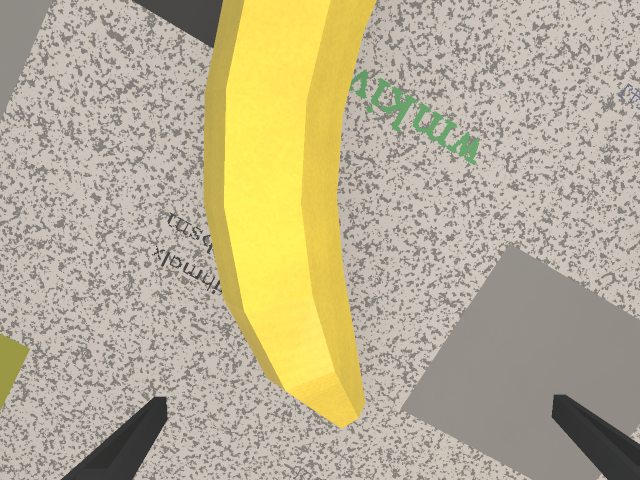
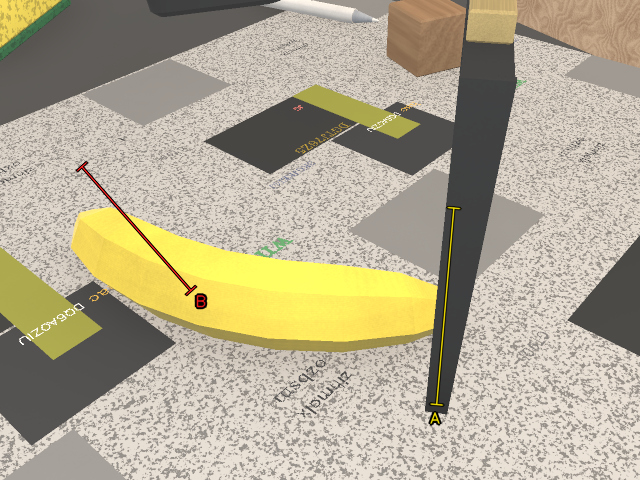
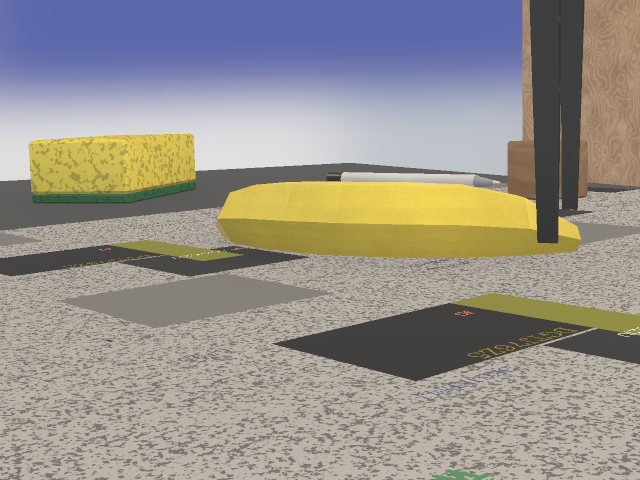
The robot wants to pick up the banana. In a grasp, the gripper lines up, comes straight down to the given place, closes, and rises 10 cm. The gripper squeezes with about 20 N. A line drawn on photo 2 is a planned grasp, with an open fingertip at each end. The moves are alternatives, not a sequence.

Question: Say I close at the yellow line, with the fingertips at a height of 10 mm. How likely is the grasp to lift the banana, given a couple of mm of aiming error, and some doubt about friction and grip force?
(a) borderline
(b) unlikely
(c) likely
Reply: b

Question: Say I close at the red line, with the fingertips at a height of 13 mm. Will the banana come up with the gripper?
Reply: No
